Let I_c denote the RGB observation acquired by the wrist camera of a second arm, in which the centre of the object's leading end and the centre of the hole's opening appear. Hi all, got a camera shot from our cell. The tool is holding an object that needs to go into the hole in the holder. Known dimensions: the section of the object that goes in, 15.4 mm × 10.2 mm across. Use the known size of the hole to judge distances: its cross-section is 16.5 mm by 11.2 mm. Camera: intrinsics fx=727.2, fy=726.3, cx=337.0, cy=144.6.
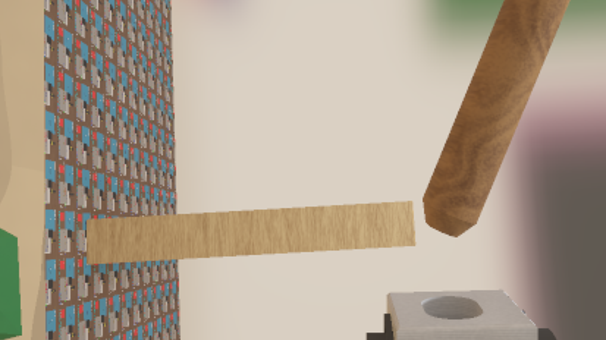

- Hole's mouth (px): (451, 307)
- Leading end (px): (441, 229)
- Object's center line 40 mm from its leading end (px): (519, 40)
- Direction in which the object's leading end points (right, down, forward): [-0.37, 0.93, 0.07]
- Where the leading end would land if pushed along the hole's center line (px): (442, 304)
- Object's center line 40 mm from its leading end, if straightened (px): (437, 26)

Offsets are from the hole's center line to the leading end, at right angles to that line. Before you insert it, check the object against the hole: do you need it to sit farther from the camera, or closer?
Closer

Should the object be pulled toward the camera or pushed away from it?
pulled

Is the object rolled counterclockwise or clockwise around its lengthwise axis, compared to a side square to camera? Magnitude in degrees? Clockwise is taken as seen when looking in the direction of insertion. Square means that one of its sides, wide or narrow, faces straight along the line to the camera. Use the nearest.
Counterclockwise, 15.6°

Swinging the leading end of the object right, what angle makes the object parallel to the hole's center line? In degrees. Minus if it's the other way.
+23.1
